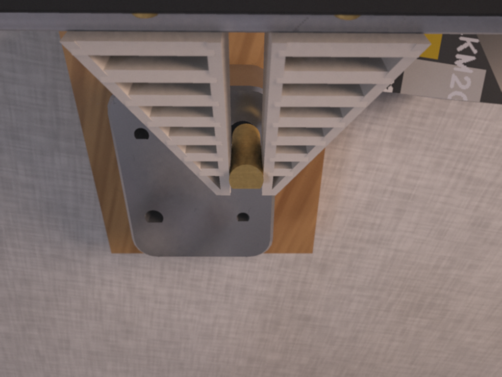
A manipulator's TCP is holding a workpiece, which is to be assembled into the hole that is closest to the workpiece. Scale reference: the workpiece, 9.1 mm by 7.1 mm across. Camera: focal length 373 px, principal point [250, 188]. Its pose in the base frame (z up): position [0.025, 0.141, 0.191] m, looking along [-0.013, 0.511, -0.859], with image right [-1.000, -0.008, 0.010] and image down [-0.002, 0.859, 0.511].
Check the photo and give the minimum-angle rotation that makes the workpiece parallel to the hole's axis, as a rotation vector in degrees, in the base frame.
[0, 0, 0]
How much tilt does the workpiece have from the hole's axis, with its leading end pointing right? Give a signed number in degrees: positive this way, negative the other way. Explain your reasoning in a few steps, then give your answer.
Leading end at [246, 136]
20 mm back along its center line: [246, 165]
If it were straight, that would be at [246, 164]
The difference has a component of 0.1 px right
At about 3.56 px/mm, that's 0.1 / 3.56 = 0.0 mm
Its rear end leans asin(0.0 / 20) = 0° that way
Answer: 0
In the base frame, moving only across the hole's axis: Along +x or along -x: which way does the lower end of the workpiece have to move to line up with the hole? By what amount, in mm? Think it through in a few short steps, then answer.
Move right ≈ -1.2 mm, along [-1.00, 0.01, 0.00]
Move to the far side ≈ 2.2 mm, along [0.01, 1.00, 0.00]
x: -1.2 × -1.0 + 2.2 × 0.01 = 1.2 mm
Answer: 1.2 mm +x
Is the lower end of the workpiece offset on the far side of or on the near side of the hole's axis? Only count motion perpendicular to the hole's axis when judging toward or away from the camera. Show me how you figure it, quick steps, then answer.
Leading end at [246, 136], hole at [242, 135]
Gap along the axis ≈ 6.7 mm
Pushed straight in, it lands at [246, 129]
Its miss has a component of 6.1 px to the near side
Scale that way ≈ 2.73 px/mm
Offset = 6.1 / 2.73 = 2.2 mm
Answer: Near side
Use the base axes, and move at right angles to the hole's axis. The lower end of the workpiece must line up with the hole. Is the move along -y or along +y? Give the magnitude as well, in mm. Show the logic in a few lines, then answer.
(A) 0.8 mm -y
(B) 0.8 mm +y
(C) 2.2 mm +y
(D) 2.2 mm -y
Move right ≈ -1.2 mm, along [-1.00, 0.01, 0.00]
Move to the far side ≈ 2.2 mm, along [0.01, 1.00, 0.00]
y: -1.2 × 0.01 + 2.2 × 1.0 = 2.2 mm
Answer: C
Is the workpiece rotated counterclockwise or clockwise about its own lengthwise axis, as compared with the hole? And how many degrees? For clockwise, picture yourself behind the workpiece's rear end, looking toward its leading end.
0°
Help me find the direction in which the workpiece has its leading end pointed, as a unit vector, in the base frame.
[0.00, 0.00, -1.00]
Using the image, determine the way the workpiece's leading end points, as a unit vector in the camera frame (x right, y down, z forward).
[-0.01, -0.51, 0.86]
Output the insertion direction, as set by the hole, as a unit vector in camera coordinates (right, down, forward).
[-0.01, -0.51, 0.86]
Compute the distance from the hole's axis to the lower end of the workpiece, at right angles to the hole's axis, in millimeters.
2.6
